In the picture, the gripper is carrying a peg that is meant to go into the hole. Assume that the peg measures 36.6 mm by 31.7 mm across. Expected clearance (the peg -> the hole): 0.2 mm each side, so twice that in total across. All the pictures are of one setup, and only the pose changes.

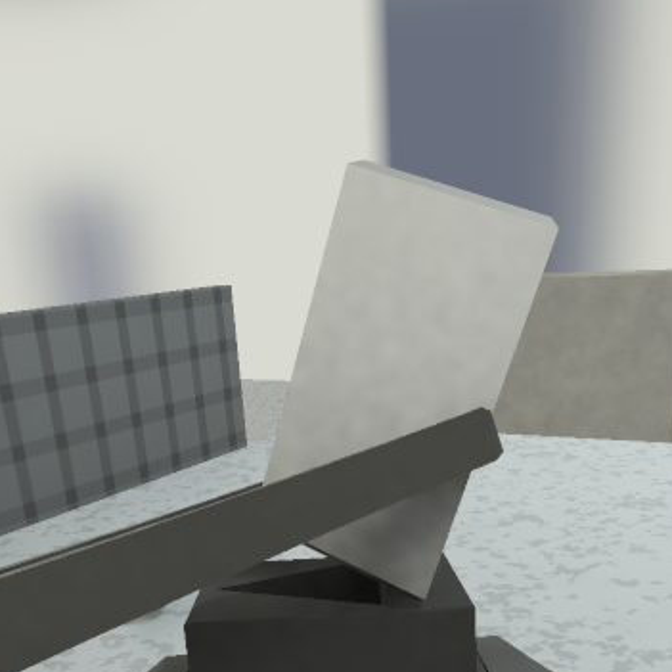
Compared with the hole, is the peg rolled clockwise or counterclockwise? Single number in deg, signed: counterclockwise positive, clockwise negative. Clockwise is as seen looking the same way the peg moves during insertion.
-1.0
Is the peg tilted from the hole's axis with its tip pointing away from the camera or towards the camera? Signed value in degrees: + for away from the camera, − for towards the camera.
+6.8
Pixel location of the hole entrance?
(328, 582)
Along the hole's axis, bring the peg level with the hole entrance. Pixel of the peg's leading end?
(363, 580)

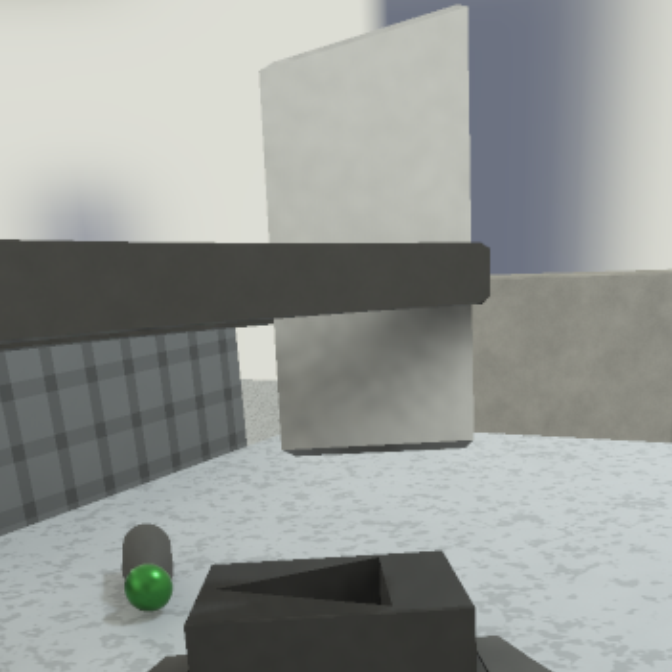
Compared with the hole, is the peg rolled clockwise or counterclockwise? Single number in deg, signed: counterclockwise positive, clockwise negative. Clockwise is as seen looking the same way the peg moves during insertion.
-2.2
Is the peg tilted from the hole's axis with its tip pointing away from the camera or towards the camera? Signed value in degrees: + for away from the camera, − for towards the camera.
-6.9
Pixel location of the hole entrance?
(328, 582)
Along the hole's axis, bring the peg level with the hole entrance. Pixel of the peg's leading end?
(406, 584)

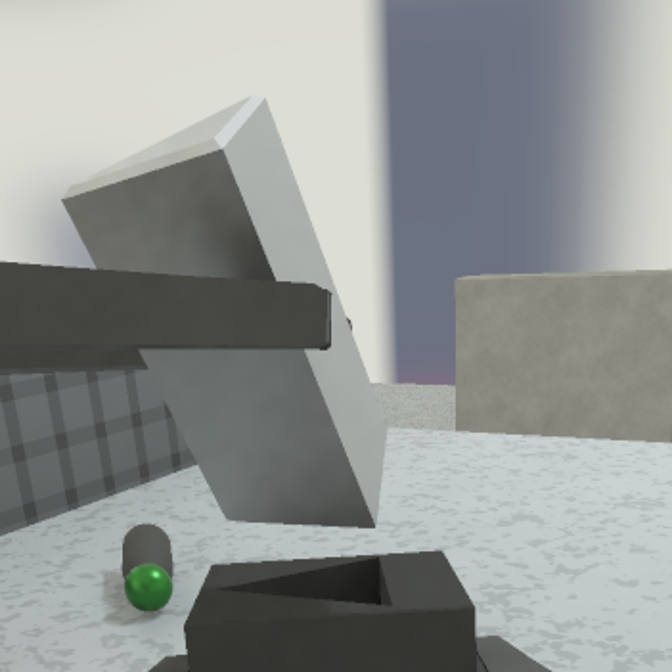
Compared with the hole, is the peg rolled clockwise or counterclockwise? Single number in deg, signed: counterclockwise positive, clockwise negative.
-10.9
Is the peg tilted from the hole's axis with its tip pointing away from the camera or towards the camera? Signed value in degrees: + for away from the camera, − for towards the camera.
+17.9
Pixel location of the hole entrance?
(328, 582)
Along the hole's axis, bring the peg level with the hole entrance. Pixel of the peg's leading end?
(335, 579)

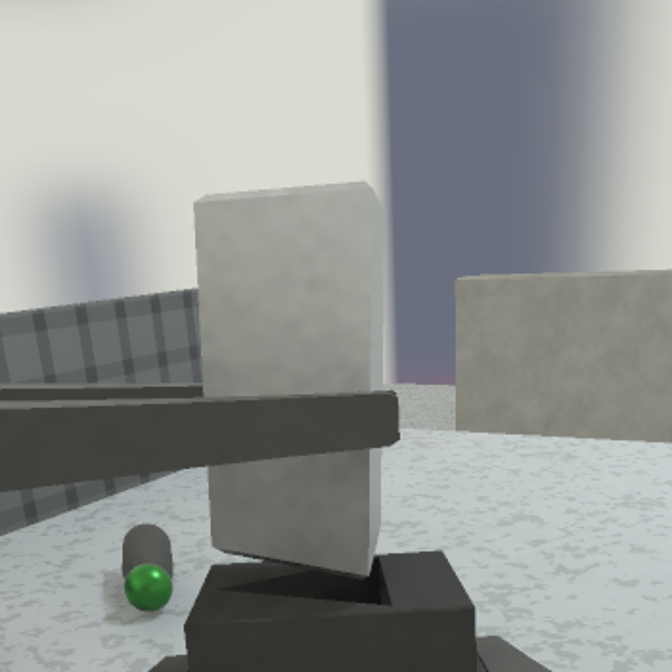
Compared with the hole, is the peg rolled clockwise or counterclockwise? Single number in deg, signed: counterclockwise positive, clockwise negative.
-6.9
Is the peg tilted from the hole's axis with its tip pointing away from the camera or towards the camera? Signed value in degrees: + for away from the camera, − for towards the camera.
+1.7
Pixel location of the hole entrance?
(328, 582)
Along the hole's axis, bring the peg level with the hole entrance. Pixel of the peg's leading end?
(321, 577)

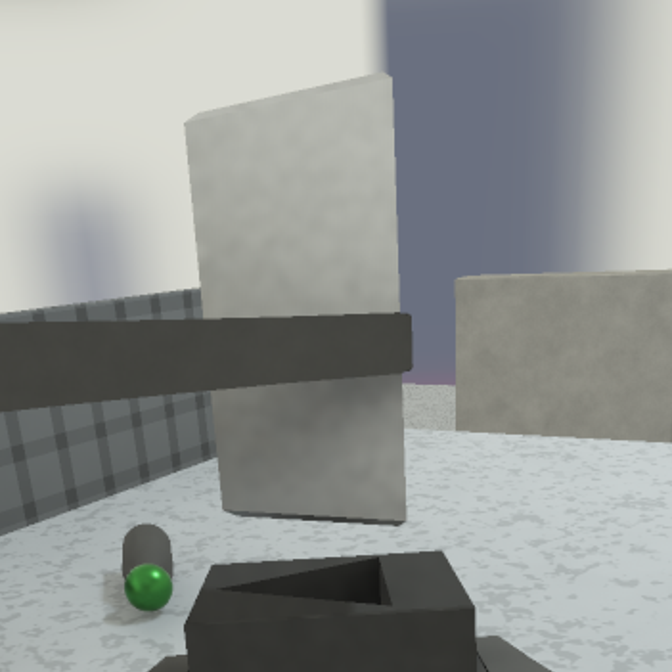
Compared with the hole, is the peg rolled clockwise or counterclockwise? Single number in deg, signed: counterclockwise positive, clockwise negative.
-3.2
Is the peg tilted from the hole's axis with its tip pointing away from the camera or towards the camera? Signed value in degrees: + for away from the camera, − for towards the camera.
0.0
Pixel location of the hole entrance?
(328, 582)
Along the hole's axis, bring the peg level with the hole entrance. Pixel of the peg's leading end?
(347, 593)

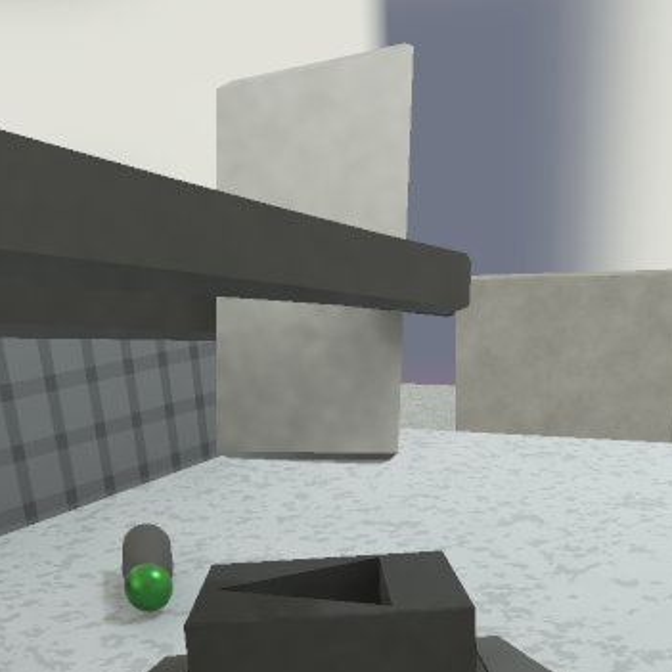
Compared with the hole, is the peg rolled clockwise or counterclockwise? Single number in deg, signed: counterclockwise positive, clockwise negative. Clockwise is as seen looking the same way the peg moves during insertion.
-0.4
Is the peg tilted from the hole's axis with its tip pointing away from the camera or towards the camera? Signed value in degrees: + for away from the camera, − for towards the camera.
-8.5
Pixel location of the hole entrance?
(328, 582)
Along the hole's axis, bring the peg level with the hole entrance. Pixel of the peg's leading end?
(339, 580)

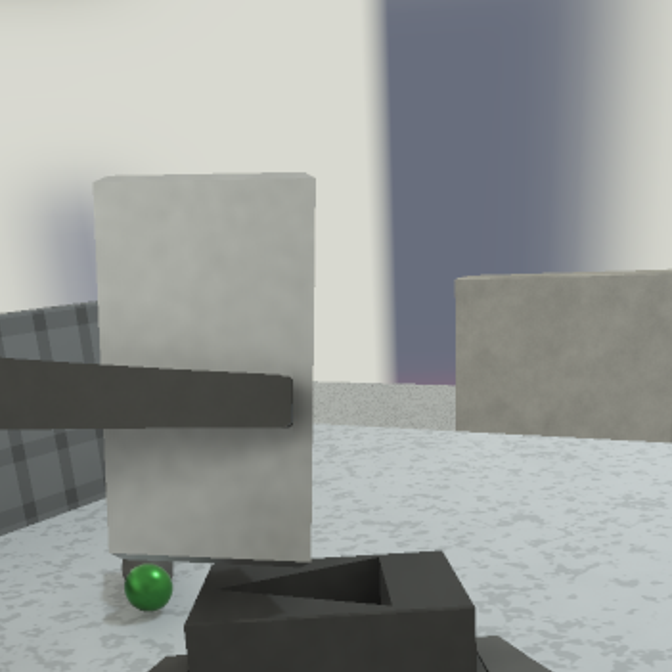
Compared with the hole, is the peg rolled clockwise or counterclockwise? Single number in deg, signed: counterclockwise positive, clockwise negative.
+19.1
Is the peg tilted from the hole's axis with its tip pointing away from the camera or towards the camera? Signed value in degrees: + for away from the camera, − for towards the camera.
-4.6
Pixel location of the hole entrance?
(328, 582)
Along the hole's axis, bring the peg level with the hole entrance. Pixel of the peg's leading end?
(228, 590)

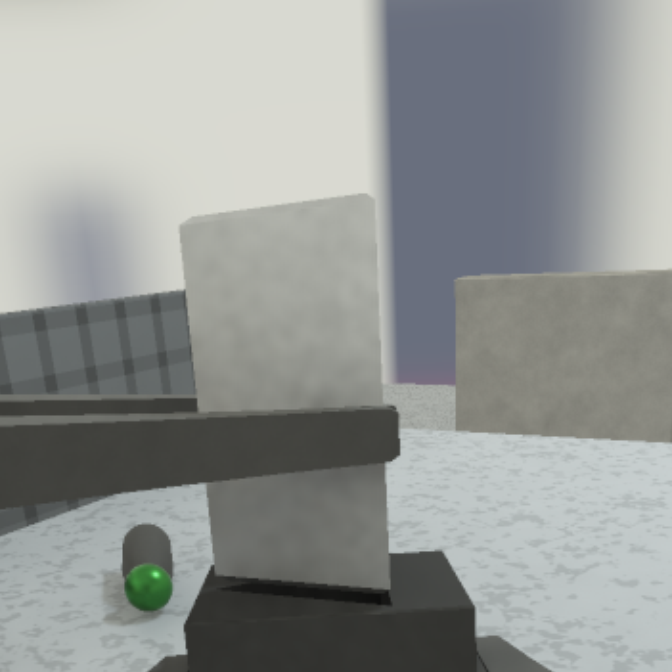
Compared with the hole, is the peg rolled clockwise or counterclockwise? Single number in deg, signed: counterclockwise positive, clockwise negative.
0.0
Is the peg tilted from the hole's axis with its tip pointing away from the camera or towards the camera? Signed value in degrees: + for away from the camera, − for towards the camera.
0.0
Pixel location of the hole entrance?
(328, 582)
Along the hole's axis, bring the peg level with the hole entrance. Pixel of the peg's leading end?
(328, 582)
